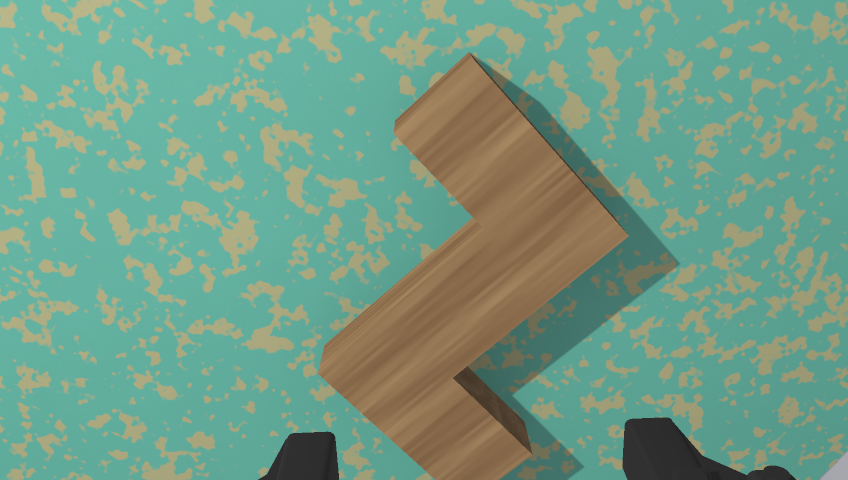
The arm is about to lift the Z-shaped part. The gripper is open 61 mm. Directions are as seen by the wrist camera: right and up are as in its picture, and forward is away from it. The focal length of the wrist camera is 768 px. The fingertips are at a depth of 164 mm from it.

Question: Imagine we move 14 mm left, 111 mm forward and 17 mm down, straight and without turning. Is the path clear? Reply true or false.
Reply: false

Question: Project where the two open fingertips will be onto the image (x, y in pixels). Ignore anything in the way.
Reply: (334, 416) and (504, 409)

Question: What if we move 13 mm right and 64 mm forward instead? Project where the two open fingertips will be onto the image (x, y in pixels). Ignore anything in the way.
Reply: (405, 396) and (611, 387)
